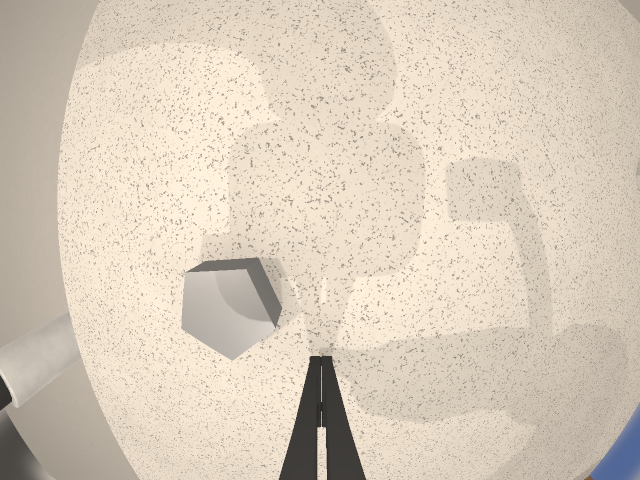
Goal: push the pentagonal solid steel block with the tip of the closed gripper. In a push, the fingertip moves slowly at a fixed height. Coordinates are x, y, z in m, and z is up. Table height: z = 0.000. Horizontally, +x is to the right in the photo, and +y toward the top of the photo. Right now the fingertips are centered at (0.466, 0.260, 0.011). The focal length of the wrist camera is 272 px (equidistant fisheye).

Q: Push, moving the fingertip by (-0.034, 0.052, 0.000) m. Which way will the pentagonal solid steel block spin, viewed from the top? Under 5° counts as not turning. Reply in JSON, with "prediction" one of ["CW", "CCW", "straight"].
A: {"prediction": "CCW"}

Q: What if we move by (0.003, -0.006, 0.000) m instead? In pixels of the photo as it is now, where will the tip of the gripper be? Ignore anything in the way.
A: (326, 375)

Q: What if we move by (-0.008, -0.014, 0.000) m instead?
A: (307, 385)

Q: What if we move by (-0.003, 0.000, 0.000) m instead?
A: (316, 367)
